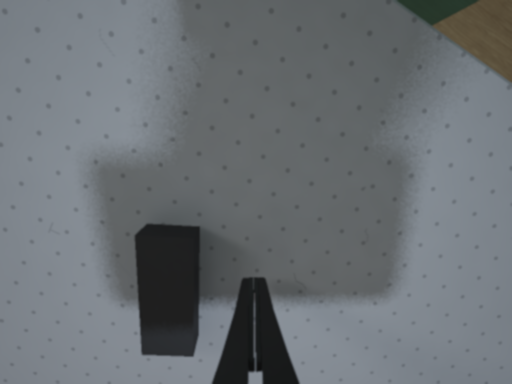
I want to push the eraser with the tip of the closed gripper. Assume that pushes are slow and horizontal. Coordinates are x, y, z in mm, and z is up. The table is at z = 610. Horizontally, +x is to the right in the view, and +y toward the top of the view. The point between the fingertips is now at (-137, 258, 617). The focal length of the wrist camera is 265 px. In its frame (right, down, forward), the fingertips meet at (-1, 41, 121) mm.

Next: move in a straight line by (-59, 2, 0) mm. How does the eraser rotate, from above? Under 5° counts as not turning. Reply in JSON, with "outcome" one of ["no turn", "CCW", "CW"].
{"outcome": "CCW"}
